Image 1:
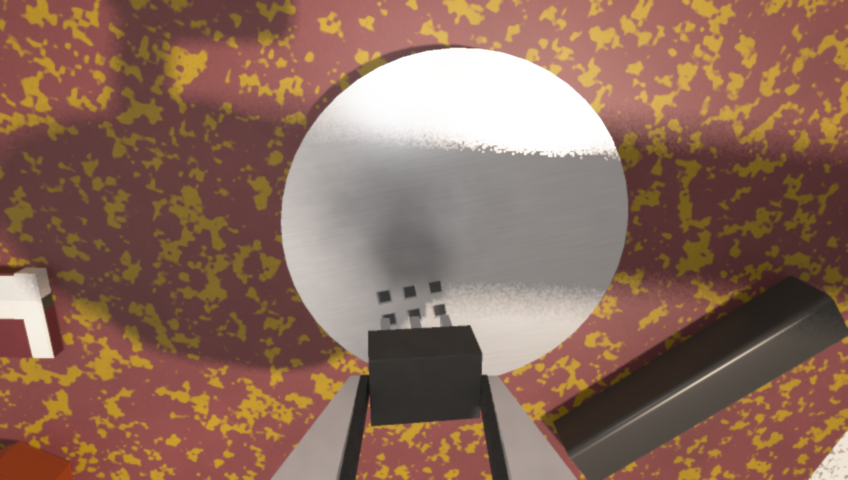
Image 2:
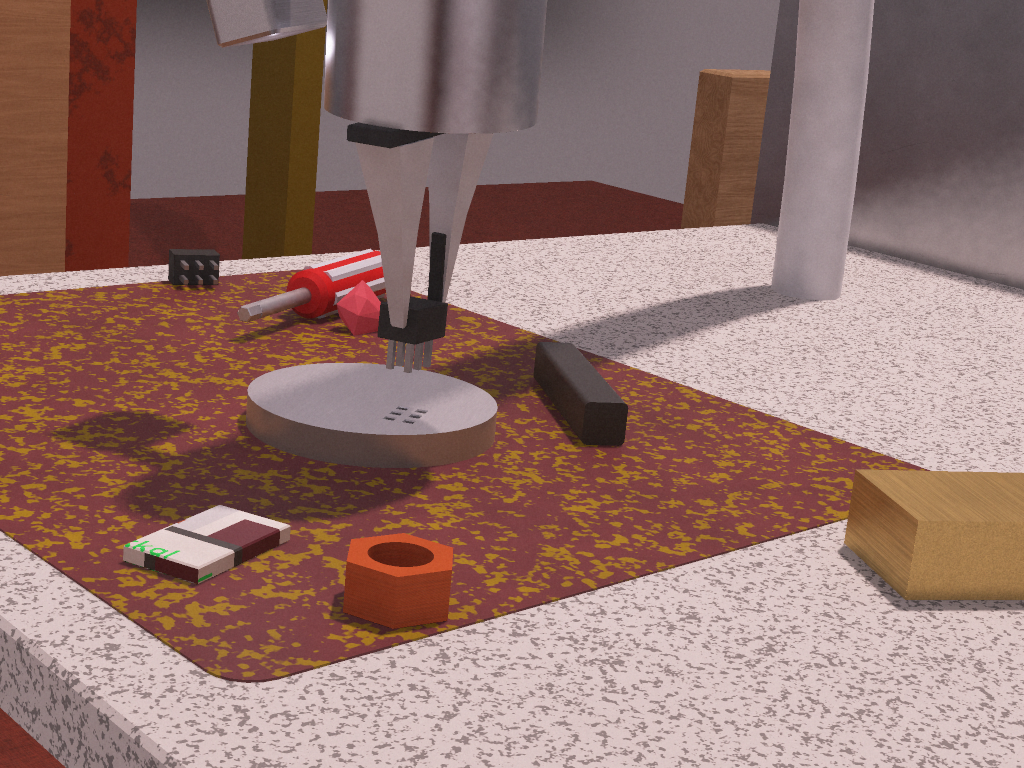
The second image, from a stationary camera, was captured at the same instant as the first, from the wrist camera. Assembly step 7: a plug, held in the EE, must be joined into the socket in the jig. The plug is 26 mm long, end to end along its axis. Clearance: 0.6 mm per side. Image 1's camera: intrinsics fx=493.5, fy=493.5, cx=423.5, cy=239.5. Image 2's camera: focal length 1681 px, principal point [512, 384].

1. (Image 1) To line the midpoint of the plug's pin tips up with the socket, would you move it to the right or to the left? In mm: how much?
left, 0.1 mm

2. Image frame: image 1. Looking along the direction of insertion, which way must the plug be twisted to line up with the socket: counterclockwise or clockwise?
counterclockwise

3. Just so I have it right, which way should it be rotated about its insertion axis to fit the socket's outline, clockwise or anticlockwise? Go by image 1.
Anticlockwise

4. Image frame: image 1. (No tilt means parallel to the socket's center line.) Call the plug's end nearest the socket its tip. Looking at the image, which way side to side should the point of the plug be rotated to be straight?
Right

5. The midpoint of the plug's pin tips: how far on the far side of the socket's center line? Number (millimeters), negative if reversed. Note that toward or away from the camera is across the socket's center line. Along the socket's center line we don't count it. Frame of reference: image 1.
-0.6

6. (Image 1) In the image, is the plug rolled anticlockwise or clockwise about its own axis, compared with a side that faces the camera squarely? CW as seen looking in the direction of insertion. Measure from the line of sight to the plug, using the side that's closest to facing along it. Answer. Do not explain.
clockwise
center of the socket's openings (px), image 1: [412, 304]
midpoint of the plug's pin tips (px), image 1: [414, 333]
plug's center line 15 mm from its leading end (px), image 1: [420, 363]
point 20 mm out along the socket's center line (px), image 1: [414, 336]
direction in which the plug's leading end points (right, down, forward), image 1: [-0.11, -0.31, 0.95]
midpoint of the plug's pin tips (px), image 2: [408, 367]
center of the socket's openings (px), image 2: [405, 414]
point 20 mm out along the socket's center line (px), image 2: [409, 366]
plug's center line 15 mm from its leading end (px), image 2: [411, 330]
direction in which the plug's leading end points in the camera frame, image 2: [-0.11, 0.97, 0.21]
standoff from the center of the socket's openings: 19.5 mm
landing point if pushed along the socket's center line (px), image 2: [404, 414]
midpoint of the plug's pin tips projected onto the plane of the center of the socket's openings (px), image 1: [412, 302]

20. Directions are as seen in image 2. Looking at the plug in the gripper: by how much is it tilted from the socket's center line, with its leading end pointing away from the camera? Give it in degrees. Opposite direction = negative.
-3

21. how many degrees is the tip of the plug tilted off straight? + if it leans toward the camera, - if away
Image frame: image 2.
+3°

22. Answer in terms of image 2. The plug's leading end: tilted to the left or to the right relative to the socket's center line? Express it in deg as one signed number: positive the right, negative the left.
-1
